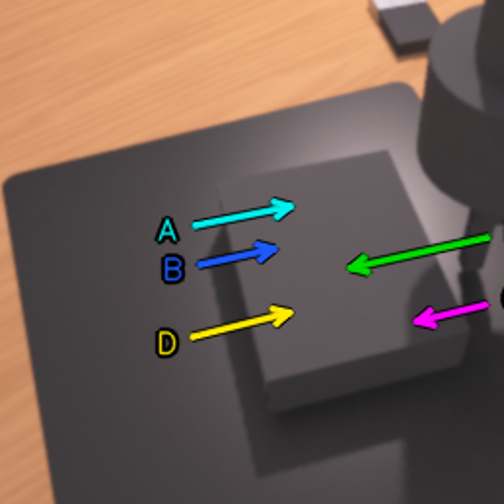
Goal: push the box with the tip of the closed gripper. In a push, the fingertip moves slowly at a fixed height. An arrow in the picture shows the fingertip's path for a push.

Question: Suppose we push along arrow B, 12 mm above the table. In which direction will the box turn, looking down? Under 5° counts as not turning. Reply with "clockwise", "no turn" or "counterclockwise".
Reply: clockwise
